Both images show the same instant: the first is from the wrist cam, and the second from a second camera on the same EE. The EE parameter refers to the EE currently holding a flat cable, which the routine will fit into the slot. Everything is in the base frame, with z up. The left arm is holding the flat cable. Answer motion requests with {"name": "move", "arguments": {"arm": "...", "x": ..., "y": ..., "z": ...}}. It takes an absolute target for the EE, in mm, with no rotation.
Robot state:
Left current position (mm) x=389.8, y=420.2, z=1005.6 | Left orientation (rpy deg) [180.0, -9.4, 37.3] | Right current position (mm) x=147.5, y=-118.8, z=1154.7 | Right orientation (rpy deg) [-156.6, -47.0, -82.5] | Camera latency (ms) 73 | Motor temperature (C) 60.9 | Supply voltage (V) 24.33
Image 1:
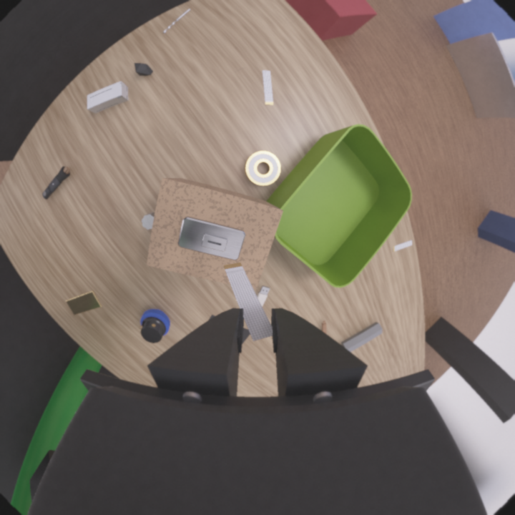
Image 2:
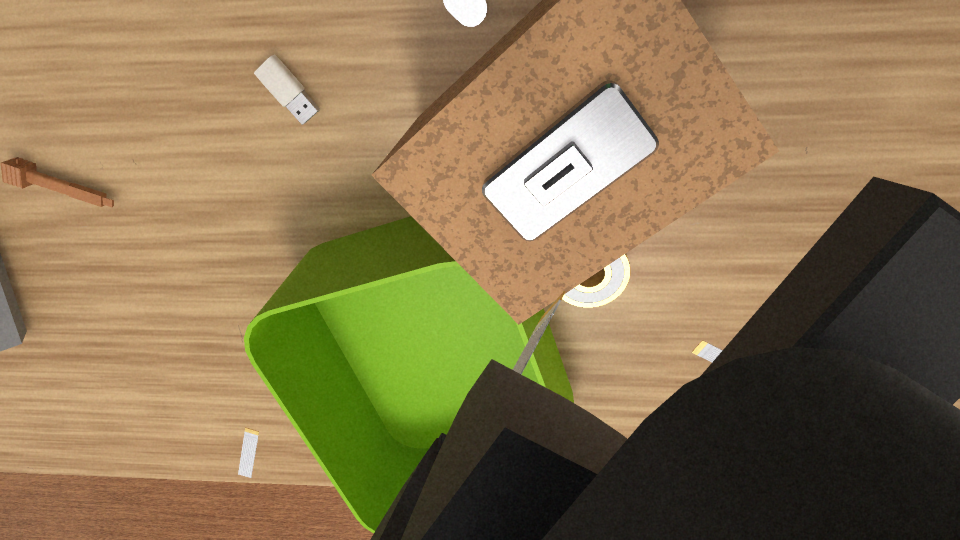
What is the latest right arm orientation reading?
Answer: [-156.6, -47.0, -82.5]
